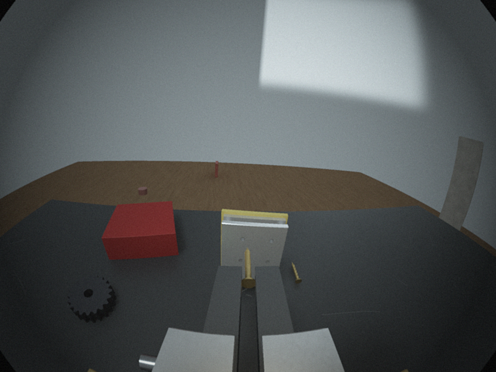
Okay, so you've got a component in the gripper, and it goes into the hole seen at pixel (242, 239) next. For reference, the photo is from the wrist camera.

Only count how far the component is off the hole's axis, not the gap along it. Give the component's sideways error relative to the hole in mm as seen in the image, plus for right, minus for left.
+4 mm
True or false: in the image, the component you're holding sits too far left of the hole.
False
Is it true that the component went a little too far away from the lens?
No
